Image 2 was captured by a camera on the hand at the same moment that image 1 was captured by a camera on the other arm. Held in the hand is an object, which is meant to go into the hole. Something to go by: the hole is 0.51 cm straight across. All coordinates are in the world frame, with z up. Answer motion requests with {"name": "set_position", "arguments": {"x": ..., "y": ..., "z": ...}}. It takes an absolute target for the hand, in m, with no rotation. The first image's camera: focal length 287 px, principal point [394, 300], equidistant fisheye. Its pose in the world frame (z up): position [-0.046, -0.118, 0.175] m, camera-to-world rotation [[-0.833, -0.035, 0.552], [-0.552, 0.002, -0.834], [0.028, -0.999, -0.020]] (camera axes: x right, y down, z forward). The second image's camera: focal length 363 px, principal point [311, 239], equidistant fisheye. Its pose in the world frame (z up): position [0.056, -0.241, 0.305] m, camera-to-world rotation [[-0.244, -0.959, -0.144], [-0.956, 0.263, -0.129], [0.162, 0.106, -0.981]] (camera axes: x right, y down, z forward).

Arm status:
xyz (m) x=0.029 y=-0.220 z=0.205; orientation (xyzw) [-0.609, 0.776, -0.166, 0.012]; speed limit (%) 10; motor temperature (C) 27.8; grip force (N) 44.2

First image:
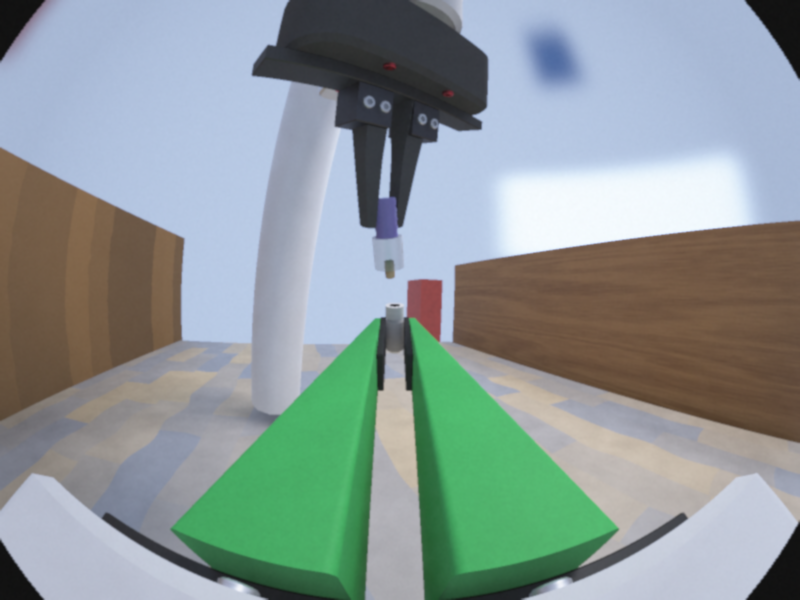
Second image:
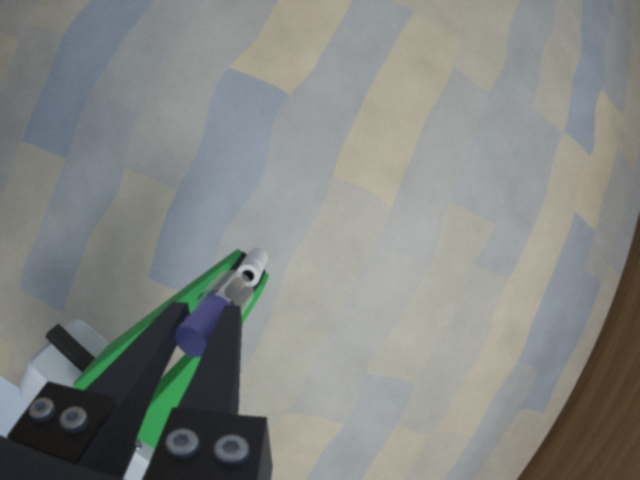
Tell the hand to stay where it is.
{"name": "set_position", "arguments": {"x": 0.029, "y": -0.220, "z": 0.205}}
